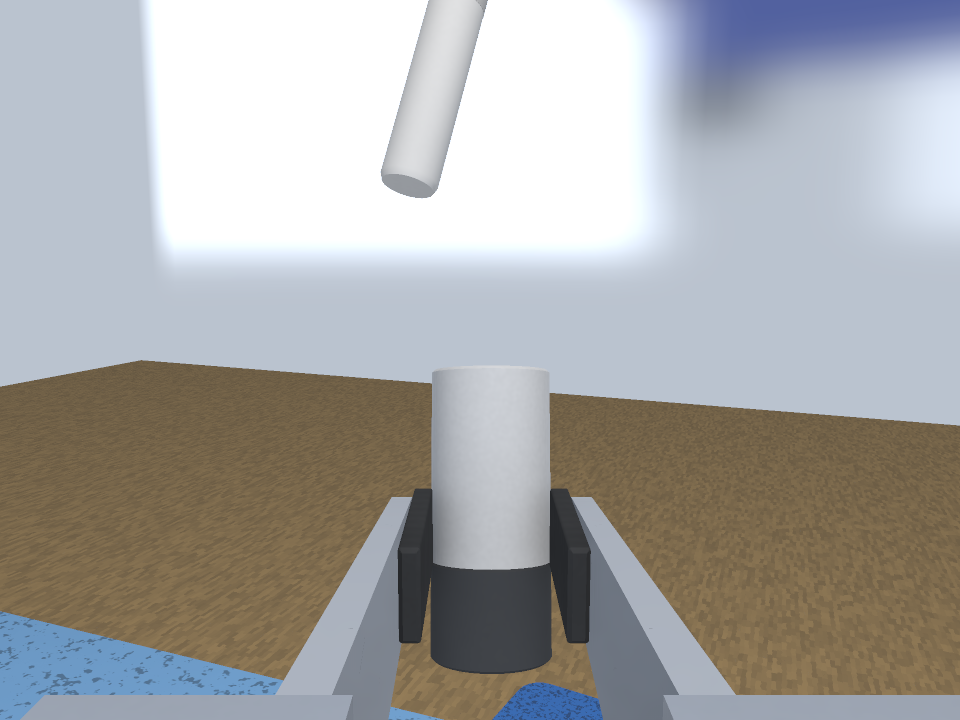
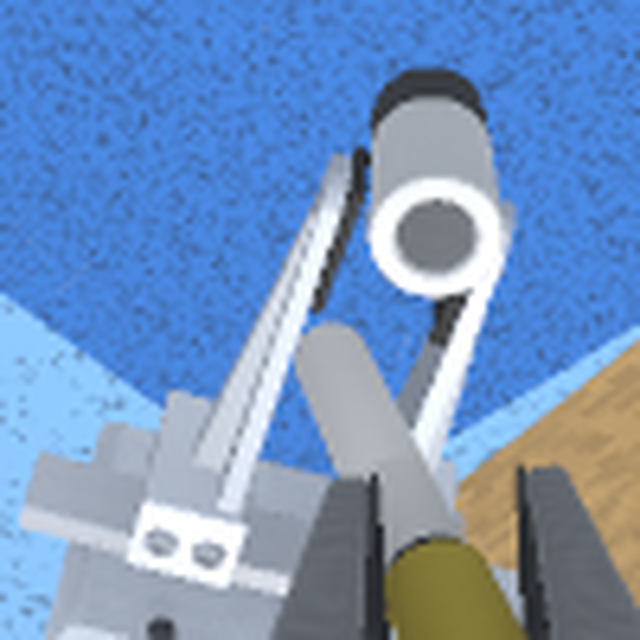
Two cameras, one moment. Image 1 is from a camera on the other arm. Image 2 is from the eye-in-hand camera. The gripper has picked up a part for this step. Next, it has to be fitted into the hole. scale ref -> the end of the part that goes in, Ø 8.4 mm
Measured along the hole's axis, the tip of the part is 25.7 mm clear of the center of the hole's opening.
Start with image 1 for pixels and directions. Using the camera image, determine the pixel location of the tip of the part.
(407, 186)
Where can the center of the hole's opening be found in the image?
(490, 370)
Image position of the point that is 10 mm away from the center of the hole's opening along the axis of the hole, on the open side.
(490, 302)
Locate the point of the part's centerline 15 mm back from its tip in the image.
(433, 91)
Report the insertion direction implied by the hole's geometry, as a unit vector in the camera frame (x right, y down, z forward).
[0.00, 1.00, -0.10]
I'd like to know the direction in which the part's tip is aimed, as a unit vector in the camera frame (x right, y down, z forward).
[-0.23, 0.96, -0.18]
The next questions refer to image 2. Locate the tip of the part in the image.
(328, 352)
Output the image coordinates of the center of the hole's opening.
(436, 238)
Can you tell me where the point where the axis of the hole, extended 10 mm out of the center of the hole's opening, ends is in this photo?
(439, 275)
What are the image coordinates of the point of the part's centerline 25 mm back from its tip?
(383, 473)
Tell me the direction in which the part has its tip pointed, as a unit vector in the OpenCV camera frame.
[-0.25, -0.39, 0.89]
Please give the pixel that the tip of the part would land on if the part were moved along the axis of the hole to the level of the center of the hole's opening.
(334, 249)
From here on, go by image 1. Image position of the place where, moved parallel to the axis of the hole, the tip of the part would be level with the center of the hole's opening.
(406, 367)
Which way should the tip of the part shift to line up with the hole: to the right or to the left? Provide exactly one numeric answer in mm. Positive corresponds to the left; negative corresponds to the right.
-12.0
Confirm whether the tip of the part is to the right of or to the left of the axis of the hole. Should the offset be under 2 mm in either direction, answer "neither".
Left
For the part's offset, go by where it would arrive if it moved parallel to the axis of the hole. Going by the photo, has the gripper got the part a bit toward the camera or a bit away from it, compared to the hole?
A bit toward the camera, 4.8 mm.
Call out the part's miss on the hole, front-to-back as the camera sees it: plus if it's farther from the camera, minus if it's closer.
-4.8 mm
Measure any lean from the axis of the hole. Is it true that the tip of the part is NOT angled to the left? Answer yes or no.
no
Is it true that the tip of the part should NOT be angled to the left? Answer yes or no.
yes
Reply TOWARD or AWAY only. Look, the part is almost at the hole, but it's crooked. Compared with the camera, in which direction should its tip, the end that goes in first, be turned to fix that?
AWAY
